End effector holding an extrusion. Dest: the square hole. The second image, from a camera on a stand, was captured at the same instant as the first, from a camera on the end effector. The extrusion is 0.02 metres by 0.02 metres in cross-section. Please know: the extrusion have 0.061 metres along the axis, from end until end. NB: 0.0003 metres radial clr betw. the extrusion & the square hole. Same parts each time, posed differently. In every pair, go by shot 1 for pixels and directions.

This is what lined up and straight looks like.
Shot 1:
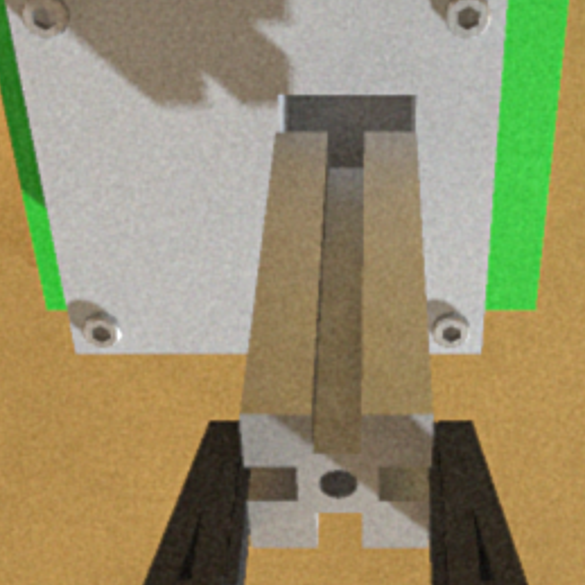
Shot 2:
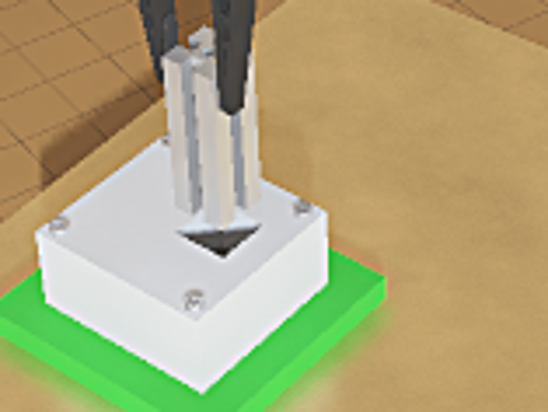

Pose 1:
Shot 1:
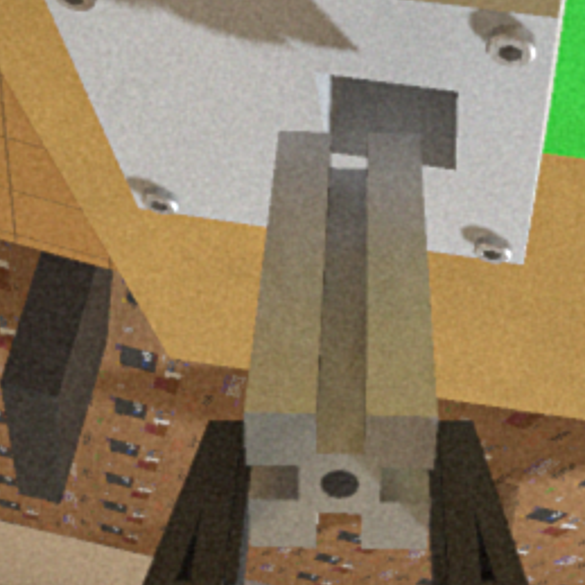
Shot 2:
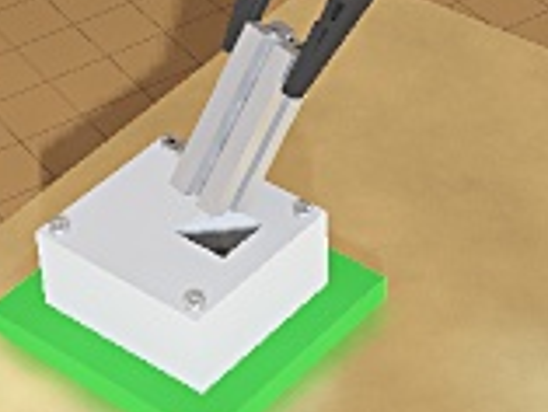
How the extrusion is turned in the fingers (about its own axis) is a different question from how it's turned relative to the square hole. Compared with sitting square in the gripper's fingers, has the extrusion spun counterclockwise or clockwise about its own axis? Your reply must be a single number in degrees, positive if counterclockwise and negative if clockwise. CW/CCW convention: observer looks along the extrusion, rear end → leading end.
-2
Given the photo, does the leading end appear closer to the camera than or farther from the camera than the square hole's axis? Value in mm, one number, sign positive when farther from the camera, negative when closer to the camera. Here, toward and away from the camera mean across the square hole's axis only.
1
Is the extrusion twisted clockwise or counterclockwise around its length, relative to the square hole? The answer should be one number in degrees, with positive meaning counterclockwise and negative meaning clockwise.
-2
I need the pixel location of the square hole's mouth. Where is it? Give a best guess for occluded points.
x=388, y=123

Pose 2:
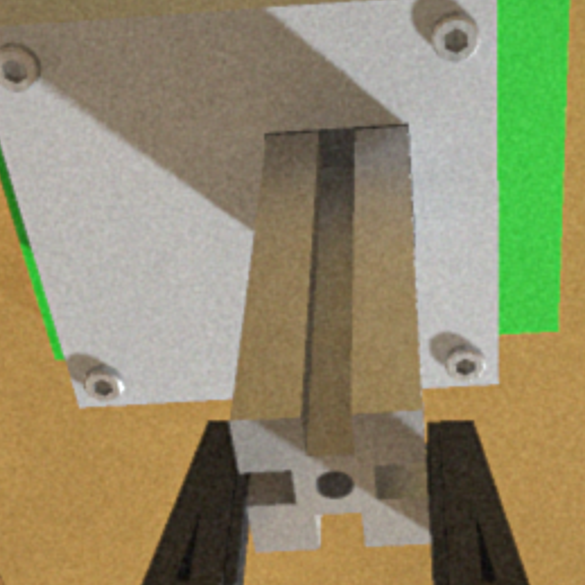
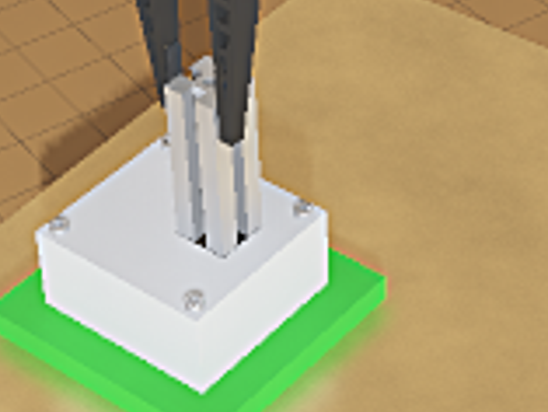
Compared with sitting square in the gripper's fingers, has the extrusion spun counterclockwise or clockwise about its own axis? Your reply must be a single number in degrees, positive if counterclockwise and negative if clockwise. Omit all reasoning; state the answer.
4
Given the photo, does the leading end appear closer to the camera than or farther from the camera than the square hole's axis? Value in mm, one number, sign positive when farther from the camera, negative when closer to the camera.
0
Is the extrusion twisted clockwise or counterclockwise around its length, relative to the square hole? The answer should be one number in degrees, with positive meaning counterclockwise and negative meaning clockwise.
0
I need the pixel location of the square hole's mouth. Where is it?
x=342, y=192

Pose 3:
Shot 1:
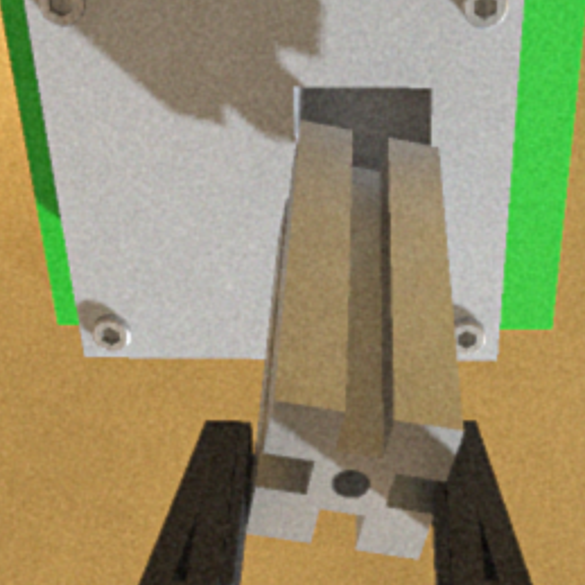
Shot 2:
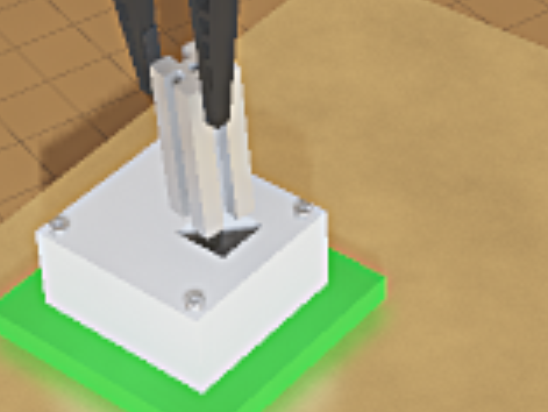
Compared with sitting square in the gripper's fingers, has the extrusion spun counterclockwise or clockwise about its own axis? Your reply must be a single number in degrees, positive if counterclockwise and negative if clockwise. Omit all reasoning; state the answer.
-12
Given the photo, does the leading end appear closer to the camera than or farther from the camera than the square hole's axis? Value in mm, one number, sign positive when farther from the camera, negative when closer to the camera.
2
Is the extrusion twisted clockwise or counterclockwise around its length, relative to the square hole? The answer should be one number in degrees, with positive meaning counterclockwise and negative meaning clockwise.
-12
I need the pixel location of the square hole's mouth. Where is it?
x=363, y=152
